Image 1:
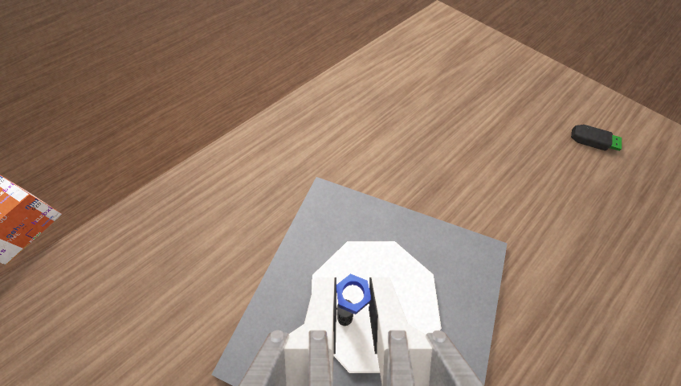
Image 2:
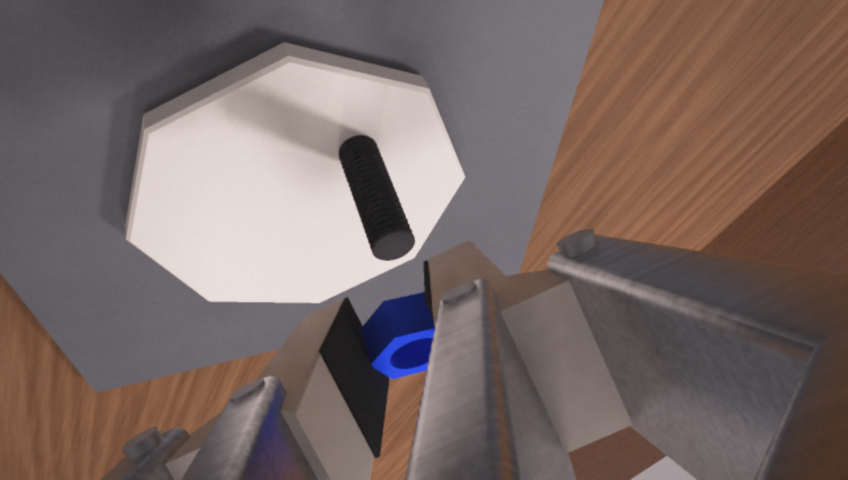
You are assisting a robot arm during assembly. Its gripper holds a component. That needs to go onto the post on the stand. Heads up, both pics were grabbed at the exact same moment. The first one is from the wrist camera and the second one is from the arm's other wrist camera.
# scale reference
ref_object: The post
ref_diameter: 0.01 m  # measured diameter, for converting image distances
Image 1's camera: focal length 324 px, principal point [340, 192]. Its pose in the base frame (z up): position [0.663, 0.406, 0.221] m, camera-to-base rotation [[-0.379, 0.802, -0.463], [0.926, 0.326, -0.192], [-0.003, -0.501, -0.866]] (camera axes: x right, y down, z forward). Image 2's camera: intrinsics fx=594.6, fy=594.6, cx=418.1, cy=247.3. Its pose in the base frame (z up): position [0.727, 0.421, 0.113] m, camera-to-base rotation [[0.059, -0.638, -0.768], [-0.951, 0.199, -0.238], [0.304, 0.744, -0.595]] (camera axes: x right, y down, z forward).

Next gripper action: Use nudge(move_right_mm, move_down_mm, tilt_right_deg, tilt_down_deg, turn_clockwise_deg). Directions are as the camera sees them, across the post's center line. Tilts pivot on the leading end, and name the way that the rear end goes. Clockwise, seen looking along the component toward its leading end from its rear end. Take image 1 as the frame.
nudge(-3.6, 3.2, 0, 0, 0)
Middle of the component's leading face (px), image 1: [352, 295]
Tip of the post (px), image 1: [345, 308]
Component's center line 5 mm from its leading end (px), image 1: [353, 293]
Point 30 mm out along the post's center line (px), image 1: [346, 295]
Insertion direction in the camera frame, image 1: [0.00, 0.50, 0.87]
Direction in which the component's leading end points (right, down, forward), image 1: [0.00, 0.50, 0.87]
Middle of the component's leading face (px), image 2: [404, 318]
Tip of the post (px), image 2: [394, 246]
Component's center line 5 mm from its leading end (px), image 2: [411, 338]
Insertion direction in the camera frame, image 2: [-0.30, -0.74, 0.59]
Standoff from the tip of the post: 15 mm
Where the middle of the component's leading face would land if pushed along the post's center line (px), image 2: [384, 261]
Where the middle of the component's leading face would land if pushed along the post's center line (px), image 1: [352, 302]
